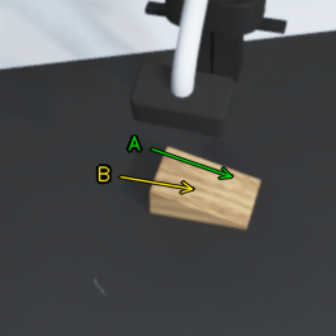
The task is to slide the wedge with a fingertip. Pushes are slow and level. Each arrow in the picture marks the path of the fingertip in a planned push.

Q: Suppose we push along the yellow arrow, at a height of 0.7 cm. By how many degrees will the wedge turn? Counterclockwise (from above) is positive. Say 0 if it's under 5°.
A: 0
